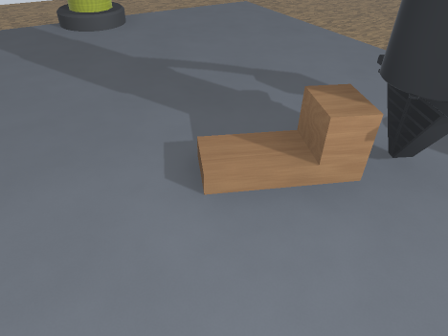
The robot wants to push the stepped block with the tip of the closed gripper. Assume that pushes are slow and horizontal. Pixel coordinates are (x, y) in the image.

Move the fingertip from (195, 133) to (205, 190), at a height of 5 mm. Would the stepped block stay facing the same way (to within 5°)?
No

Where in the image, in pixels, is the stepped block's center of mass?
(299, 144)

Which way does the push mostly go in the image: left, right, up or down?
down
